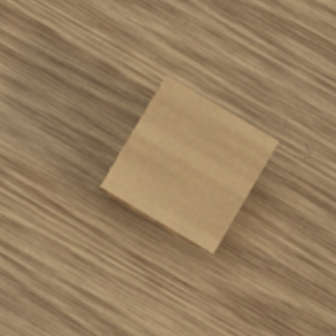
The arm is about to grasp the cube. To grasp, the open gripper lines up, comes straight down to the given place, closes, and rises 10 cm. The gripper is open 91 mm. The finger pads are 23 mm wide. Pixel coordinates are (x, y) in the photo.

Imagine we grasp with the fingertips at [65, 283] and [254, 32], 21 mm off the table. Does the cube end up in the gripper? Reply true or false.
true
